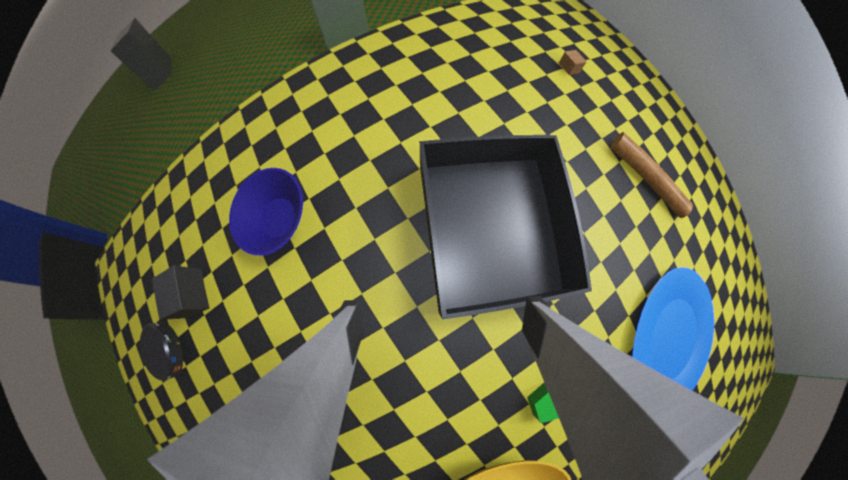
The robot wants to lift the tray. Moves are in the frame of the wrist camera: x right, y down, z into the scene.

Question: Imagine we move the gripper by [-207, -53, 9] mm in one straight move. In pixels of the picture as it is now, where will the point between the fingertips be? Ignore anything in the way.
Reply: [156, 218]

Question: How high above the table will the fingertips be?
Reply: 163 mm

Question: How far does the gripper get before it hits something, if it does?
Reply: All the way

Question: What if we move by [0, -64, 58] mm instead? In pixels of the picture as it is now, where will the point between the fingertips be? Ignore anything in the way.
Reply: [438, 199]

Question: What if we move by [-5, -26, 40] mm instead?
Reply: [431, 258]

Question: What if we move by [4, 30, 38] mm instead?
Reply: [445, 346]

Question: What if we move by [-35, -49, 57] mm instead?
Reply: [386, 222]

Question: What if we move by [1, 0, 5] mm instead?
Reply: [446, 315]

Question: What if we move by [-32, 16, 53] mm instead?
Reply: [391, 318]

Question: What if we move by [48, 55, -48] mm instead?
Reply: [561, 461]

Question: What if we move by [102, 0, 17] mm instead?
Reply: [604, 299]
